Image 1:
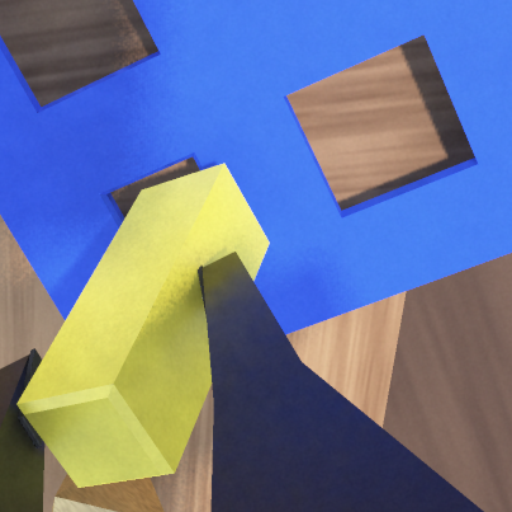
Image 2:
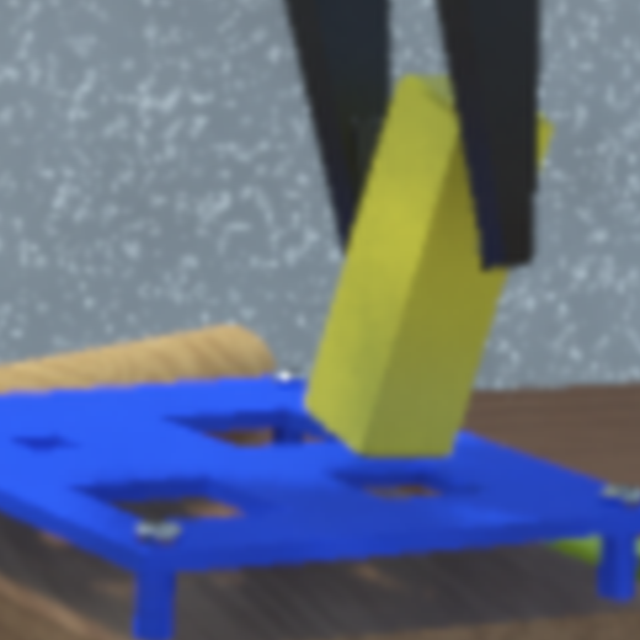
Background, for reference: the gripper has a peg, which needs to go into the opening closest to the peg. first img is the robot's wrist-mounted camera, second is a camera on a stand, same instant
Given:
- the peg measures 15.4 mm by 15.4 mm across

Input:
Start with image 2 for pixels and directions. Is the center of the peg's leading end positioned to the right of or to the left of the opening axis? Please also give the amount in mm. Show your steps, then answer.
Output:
Leading end at (374, 436), opening at (403, 481)
Gap along the axis ≈ 4.8 mm
Pushed straight in, it lands at (371, 470)
Its miss has a component of 32.1 px to the left
Scale that way ≈ 7.28 px/mm
Offset = 32.1 / 7.28 = 4.4 mm
Final answer: 4.4 mm left
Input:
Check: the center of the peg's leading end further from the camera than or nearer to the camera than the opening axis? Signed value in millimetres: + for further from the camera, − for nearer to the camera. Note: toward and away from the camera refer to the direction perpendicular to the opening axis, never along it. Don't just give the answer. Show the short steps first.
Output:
Image 2: leading end at (374, 436), opening at (403, 481)
Image 1: leading end at (207, 212), opening at (170, 218)
Let g be the gap along the axis, d the offset away from image 2's camera, and s the offset to the right in image 2
s ≈ -4.4 mm
In image 2 it looks 5.9 mm out along the axis: 0.98 g + 0.21 d = 5.9
In image 1 it looks 5.3 mm across the axis (right is positive): 0.99 d + 0.12 s = 5.3
Solving: g = 4.8 mm, d = 5.9 mm
Final answer: 5.9
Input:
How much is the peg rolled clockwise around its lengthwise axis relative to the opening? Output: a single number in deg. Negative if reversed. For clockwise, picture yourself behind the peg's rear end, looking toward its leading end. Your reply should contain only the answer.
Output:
-1
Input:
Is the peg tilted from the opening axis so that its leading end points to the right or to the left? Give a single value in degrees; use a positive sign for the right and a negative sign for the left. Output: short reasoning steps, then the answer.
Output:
Leading end at (374, 436)
30 mm back along its center line: (434, 240)
If it were straight, that would be at (389, 224)
The difference has a component of 46.0 px to the right
At about 7.38 px/mm, that's 46.0 / 7.38 = 6.2 mm
Its rear end leans asin(6.2 / 30) = 12° that way, so its leading end points to the left
Final answer: -12
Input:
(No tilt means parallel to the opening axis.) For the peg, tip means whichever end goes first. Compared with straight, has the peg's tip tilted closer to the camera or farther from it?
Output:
Farther from the camera.
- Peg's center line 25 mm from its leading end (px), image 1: (157, 312)
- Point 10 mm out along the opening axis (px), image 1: (163, 245)
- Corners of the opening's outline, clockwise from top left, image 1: (105, 196), (192, 158), (235, 240), (150, 275)
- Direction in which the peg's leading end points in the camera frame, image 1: [0.33, -0.61, 0.72]
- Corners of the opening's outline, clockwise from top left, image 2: (323, 472), (419, 465), (484, 490), (386, 497)
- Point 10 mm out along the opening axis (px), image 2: (408, 410)
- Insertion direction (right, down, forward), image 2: [-0.03, 0.97, 0.23]
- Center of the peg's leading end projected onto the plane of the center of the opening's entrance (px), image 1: (209, 200)
